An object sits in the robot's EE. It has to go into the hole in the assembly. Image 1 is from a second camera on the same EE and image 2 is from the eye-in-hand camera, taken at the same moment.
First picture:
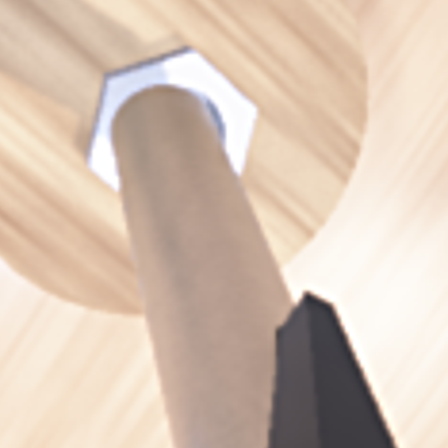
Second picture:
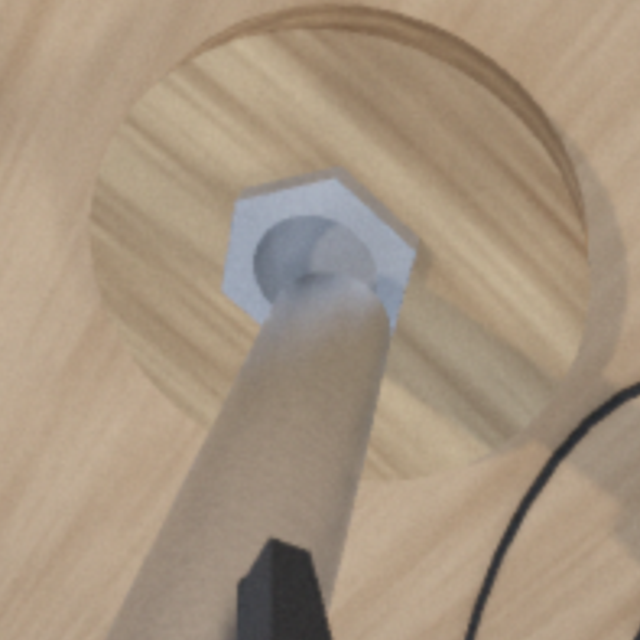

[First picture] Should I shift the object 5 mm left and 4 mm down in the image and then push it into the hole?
No. That move goes the wrong way. Swing the object's tail end 4° right and 8° up in the image, pivoting on its leading end. Move the object 5 mm right and 4 mm down in the image. Then slide it straight in.
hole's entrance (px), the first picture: (174, 137)
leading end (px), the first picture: (161, 134)
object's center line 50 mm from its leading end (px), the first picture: (199, 251)
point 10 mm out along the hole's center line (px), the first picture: (183, 149)
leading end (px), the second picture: (329, 330)
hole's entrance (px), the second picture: (314, 272)
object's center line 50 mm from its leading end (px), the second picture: (281, 466)
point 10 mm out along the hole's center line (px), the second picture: (303, 297)
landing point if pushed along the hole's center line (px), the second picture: (342, 294)
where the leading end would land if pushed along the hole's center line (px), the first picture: (150, 119)
